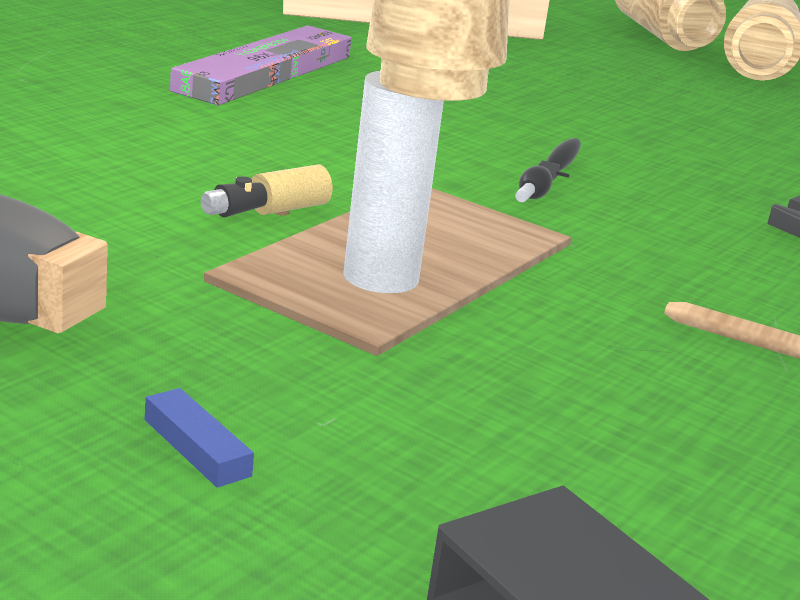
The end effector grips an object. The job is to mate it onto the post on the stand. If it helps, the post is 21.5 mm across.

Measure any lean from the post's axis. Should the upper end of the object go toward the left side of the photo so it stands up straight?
No
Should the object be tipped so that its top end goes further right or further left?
right
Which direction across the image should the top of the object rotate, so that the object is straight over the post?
Right
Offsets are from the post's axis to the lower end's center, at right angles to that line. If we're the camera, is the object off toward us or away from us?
toward us
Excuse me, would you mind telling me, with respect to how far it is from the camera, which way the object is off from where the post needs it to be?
Too near the camera
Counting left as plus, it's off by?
-7.3 mm
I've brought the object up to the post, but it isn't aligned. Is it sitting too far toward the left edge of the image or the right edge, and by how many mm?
The right edge, 7.3 mm
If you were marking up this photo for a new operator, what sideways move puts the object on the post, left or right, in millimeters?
Left, 7.3 mm
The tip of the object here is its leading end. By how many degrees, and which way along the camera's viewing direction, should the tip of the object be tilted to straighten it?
2.1° away from the camera
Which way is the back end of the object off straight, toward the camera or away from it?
Away from the camera, by 2.1°.
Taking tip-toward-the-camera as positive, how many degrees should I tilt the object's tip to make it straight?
-2.1 degrees
